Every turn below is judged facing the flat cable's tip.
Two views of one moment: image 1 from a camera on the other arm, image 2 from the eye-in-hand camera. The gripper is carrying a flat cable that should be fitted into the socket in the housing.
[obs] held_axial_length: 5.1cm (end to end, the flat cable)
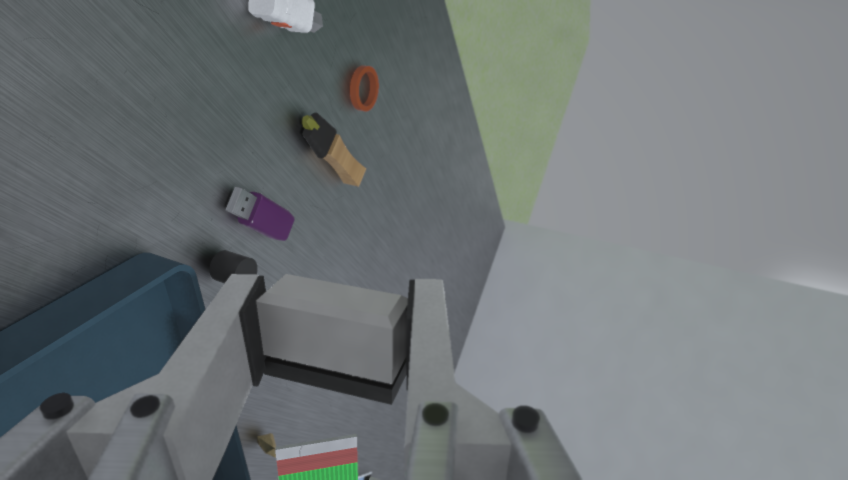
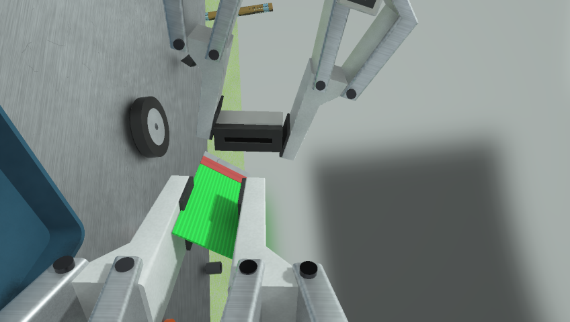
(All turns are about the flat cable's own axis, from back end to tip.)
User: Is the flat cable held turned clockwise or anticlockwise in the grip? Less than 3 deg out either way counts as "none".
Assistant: anticlockwise

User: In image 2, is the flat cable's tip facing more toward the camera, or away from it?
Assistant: away
